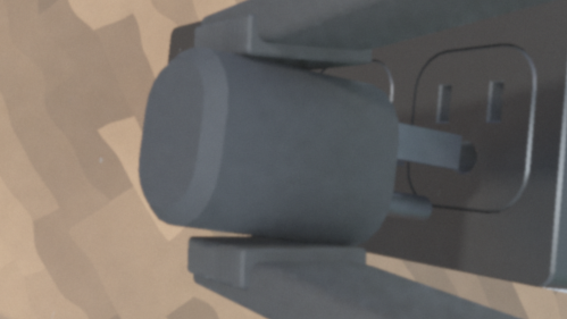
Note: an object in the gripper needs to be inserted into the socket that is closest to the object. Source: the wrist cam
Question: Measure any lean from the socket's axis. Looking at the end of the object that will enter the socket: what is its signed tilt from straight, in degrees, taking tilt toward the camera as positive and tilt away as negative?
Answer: -4.4°

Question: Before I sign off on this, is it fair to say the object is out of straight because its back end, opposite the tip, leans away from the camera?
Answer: No

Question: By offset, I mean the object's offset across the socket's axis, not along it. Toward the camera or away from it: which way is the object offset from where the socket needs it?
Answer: Toward

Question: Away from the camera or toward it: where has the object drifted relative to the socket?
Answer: Toward it

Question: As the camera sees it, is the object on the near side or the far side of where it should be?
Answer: the near side

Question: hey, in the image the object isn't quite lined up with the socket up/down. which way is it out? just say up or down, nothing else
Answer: down

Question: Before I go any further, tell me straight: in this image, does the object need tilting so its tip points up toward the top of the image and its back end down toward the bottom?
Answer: Yes

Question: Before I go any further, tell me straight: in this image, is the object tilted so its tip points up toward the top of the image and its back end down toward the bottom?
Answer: No
